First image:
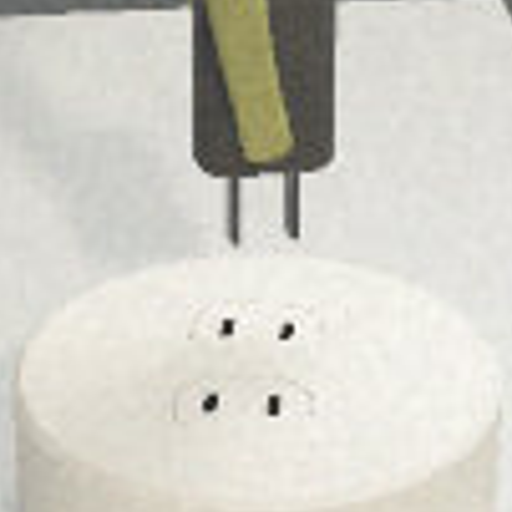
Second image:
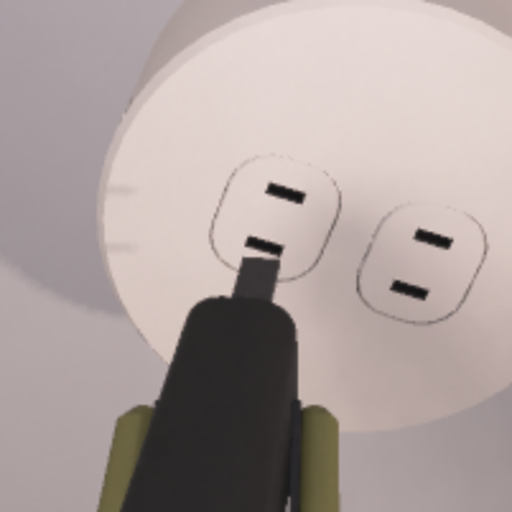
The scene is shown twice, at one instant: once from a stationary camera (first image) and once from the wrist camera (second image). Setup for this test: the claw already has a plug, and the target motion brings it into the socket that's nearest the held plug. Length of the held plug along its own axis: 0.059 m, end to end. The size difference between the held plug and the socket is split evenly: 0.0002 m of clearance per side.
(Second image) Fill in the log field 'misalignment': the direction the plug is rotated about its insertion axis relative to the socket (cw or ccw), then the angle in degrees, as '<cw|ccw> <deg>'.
ccw 19.9
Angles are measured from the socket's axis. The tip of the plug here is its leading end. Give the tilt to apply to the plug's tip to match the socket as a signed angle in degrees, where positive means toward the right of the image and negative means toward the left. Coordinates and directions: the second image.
-5.4°
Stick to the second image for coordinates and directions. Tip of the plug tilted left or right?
Right
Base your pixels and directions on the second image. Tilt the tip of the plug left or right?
Left
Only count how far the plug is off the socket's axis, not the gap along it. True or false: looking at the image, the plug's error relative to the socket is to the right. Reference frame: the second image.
False
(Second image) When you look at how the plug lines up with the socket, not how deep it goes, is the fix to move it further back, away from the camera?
Yes
